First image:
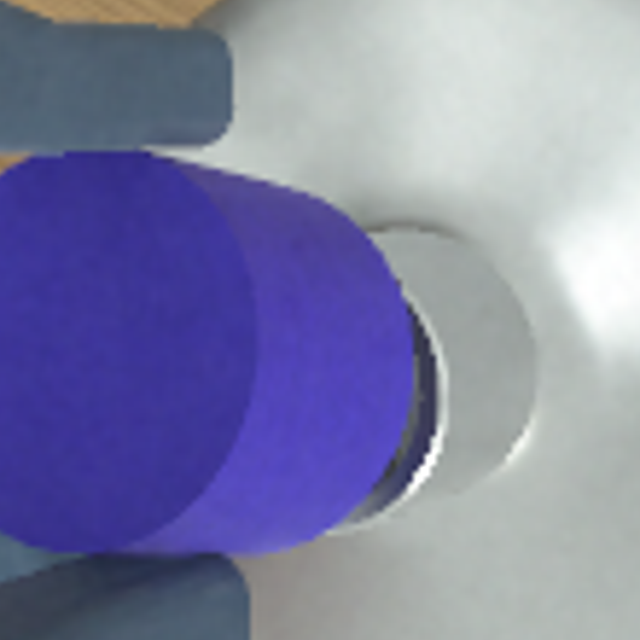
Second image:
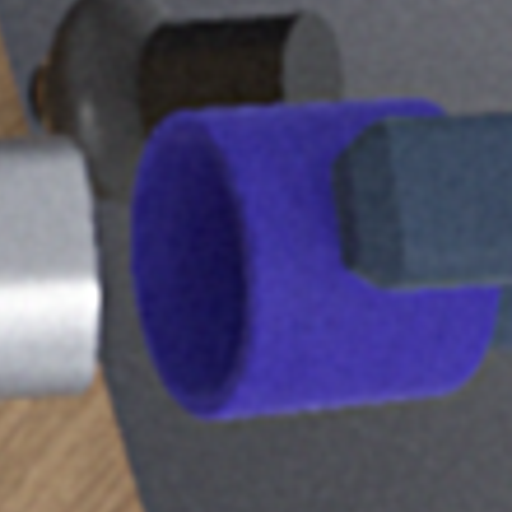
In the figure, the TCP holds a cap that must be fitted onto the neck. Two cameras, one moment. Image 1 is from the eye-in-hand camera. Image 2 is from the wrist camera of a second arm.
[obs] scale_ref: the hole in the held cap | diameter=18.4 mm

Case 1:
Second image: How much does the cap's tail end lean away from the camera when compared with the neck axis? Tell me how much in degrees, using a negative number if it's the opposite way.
9.4
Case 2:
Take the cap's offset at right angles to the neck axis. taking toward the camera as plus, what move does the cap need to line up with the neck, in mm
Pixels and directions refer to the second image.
+2.0 mm
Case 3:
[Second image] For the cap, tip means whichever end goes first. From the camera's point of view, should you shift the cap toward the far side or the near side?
The near side
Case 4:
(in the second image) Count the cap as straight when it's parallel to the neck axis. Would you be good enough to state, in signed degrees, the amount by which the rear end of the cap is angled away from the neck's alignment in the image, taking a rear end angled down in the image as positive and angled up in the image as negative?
-1.8°
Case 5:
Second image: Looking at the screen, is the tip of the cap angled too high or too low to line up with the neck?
Too low
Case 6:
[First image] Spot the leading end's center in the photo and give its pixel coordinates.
(246, 368)
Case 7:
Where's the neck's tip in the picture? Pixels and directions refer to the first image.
(306, 389)
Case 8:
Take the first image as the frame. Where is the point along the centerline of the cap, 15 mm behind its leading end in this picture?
(105, 350)
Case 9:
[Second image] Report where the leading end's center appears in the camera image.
(187, 266)
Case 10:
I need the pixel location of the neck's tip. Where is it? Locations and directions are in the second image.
(74, 265)
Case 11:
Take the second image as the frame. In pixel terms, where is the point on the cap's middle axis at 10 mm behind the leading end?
(319, 254)
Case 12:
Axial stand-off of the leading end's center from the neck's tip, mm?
8.3 mm
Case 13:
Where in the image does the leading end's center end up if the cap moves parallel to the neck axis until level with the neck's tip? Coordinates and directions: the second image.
(69, 272)
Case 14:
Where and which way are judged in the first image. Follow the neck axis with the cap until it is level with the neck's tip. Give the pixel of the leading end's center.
(307, 355)
